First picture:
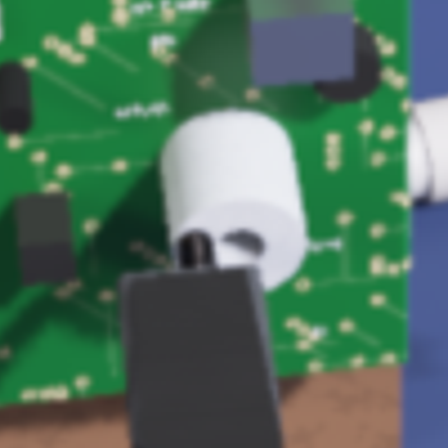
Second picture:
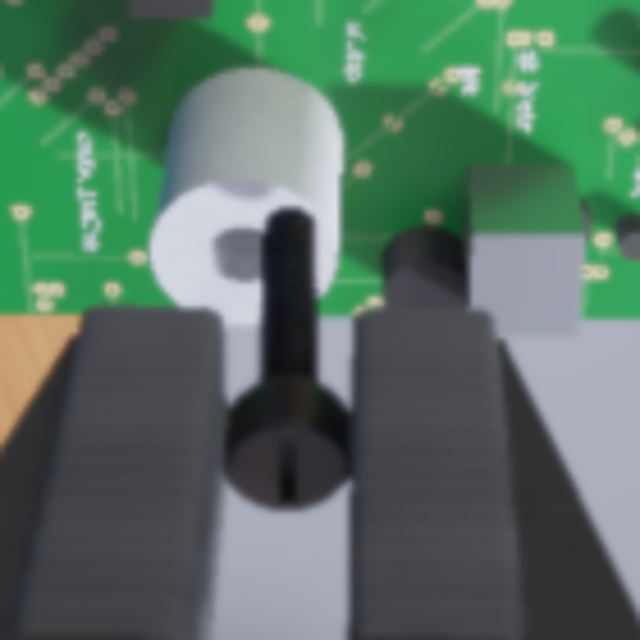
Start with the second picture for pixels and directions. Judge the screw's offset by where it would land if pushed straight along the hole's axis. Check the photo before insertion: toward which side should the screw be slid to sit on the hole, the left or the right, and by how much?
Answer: The left, 3 mm
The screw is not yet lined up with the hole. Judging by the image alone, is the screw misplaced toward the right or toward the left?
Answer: Toward the right
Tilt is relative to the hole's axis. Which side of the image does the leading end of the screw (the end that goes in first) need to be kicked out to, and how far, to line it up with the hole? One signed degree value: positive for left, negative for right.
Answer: -2.2°
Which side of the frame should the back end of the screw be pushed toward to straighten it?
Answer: Left
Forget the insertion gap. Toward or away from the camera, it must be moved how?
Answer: Away from the camera
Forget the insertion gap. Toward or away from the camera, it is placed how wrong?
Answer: Too much toward the camera
